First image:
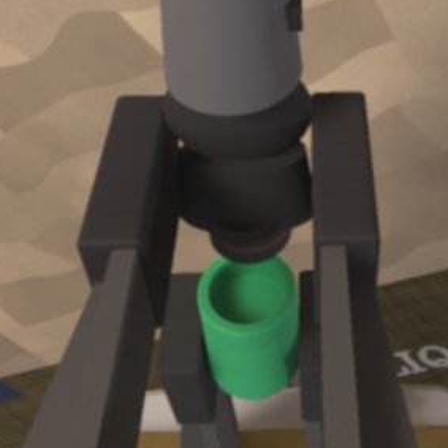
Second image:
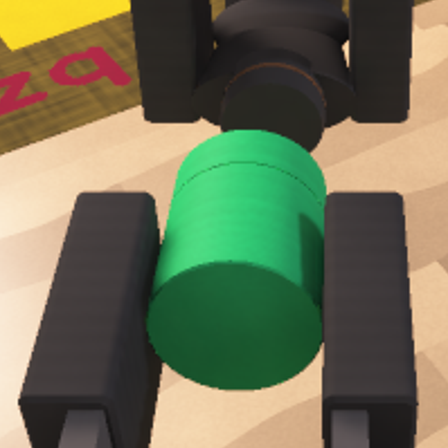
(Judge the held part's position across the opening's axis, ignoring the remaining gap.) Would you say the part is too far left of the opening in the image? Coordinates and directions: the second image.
No
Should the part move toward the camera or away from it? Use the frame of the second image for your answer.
toward
